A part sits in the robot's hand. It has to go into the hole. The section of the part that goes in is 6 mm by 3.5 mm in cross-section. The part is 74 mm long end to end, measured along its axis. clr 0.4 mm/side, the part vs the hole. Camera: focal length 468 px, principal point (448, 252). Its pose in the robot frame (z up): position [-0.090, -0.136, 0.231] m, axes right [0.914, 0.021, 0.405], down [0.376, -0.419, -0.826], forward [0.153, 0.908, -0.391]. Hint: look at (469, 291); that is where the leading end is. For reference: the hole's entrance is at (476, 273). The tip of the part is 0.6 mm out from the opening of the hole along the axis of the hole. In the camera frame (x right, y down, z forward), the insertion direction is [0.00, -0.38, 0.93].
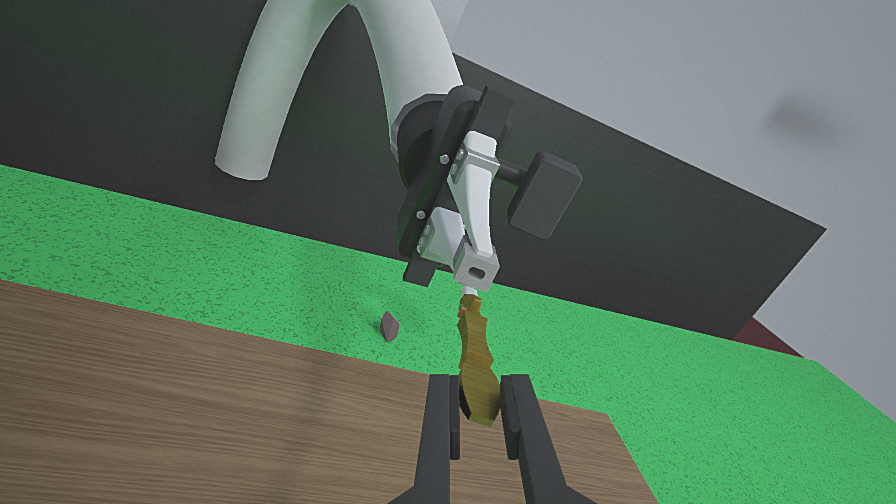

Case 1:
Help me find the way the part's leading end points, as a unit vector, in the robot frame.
[0.00, 1.00, -0.05]
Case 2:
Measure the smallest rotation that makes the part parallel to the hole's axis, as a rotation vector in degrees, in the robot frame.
[0, 0, 0]
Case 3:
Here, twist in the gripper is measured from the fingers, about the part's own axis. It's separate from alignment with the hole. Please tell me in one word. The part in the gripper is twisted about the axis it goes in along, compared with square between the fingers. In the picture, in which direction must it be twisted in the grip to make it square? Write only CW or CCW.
CCW
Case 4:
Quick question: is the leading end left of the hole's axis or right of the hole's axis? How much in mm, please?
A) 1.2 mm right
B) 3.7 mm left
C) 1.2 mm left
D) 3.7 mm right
B
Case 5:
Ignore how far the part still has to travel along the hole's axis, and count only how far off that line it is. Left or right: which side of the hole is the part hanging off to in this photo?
left
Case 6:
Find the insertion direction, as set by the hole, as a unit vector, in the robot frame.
[0.00, 1.00, -0.05]
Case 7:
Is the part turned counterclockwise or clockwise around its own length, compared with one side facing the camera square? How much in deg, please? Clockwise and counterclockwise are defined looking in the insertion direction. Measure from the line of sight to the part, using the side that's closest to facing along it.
28° clockwise
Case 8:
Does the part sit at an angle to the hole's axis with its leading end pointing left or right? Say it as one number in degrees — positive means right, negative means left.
0
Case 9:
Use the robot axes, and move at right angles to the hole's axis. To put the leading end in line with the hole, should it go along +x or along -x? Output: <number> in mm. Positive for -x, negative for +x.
0.5
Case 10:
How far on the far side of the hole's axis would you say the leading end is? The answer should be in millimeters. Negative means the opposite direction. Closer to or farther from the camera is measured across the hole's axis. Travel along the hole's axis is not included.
7.2
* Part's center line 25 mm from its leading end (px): (472, 323)
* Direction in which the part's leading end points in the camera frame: [0.00, -0.38, 0.93]
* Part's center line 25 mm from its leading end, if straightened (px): (472, 323)
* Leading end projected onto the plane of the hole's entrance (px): (469, 290)
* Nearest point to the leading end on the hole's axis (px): (476, 274)
